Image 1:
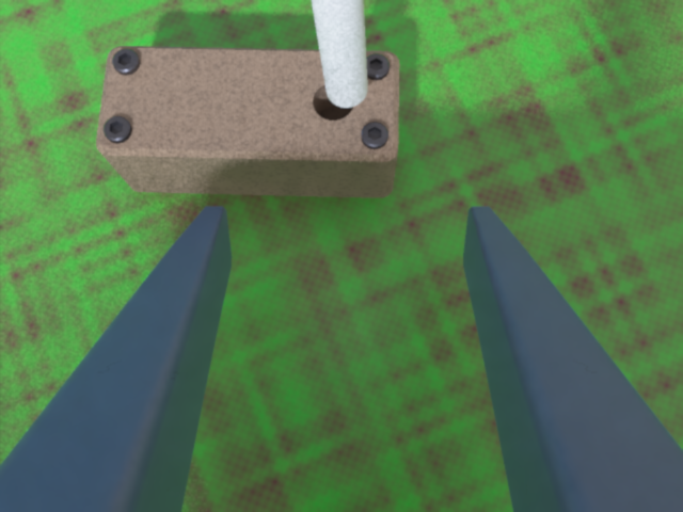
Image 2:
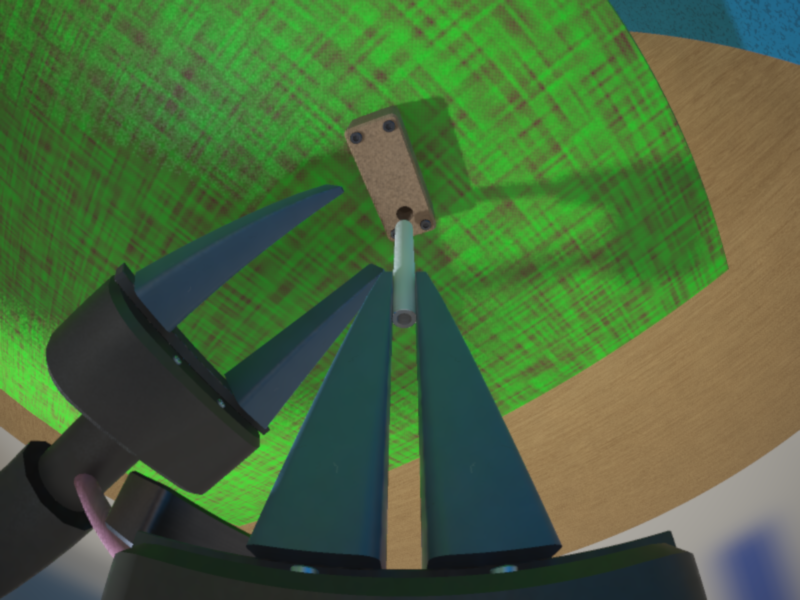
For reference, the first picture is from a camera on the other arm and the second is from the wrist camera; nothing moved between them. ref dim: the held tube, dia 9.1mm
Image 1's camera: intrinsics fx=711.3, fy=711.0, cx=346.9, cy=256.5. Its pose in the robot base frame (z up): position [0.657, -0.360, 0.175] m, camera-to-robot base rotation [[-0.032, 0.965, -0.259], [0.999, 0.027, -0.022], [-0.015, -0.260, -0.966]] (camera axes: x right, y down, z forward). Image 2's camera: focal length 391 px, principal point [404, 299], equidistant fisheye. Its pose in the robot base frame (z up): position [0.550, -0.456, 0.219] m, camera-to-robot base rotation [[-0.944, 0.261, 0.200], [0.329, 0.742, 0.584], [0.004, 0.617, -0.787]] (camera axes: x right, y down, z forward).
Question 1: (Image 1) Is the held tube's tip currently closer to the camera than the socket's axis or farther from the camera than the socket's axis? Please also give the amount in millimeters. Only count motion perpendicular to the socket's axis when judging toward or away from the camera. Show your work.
Image 1: tip at [346, 88], socket at [333, 101]
Image 2: tip at [404, 227], socket at [404, 213]
Let g be the gap along the axis, d the offset away from image 1's camera, and s the offset to the right in image 1
s ≈ 3.2 mm
In image 1 it looks 2.5 mm out along the axis: 0.46 g + 0.89 d - 0.02 s = 2.5
In image 2 it looks 7.4 mm out along the axis: 0.43 g - 0.35 d + 0.83 s = 7.4
Solving: g = 9.4 mm, d = -2.0 mm
Final answer: 2.0 mm closer

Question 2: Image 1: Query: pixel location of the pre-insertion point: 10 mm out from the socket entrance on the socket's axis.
[331, 80]

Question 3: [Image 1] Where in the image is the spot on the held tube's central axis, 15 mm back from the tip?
[342, 51]

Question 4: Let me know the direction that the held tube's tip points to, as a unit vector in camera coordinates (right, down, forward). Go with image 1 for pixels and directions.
[0.05, 0.27, 0.96]

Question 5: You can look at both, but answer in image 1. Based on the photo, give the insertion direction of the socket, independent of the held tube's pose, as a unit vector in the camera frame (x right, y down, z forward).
[0.01, 0.26, 0.97]

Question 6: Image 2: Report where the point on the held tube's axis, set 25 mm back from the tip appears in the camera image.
[404, 250]

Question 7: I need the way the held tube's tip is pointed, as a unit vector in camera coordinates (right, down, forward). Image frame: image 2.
[0.00, -0.59, 0.81]

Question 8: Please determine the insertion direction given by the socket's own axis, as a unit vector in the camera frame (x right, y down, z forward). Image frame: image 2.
[0.00, -0.62, 0.79]

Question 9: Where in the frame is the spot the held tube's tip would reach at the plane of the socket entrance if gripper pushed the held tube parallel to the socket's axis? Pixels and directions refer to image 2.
[404, 219]

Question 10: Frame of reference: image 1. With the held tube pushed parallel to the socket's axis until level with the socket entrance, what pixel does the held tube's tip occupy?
[347, 108]

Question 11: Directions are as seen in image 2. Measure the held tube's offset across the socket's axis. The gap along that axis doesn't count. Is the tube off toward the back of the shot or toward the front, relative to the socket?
Toward the back
